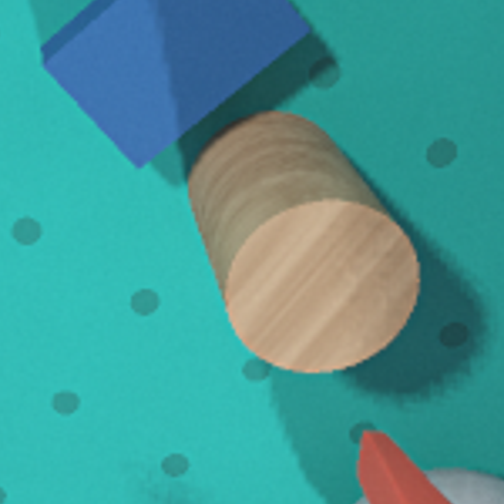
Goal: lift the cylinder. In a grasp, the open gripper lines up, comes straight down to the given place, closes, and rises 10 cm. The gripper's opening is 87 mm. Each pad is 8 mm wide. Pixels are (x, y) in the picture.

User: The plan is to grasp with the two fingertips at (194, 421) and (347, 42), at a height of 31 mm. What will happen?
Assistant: It's held firmly, and lifts cleanly.
